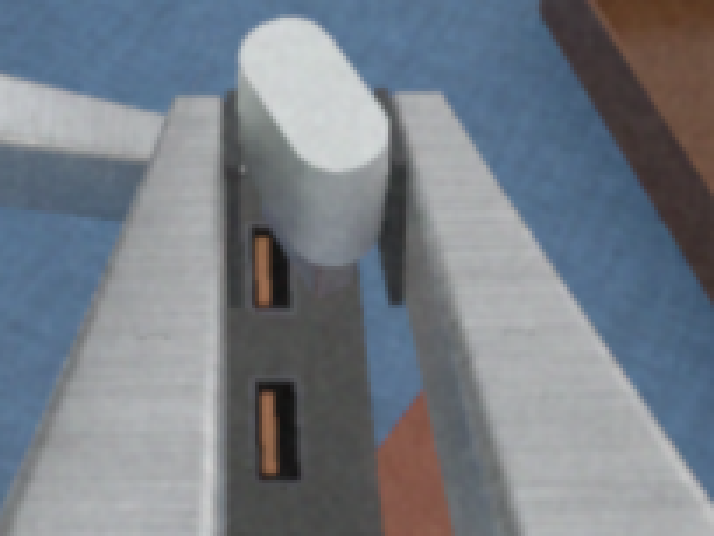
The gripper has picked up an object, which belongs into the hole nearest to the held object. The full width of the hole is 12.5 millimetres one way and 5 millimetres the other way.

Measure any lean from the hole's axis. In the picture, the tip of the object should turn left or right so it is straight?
left

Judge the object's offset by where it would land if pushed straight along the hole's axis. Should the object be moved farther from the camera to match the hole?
No

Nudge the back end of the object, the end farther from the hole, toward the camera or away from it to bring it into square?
Away from it

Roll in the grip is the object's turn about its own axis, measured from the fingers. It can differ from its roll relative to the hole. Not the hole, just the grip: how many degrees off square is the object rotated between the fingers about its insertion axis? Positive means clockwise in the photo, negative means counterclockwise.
-28°

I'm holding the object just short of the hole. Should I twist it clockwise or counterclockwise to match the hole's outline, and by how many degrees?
Clockwise, 28 degrees.

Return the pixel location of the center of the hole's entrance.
(277, 429)

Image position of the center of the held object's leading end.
(306, 246)

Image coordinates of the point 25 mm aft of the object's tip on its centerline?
(311, 117)

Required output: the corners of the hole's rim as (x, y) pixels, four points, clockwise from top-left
(254, 379), (295, 380), (301, 482), (257, 481)

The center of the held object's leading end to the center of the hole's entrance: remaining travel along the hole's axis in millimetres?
27 mm

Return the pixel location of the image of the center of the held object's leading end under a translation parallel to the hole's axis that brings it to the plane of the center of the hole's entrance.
(277, 379)

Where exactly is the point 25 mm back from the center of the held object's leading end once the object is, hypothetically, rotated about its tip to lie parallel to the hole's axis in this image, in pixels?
(338, 95)
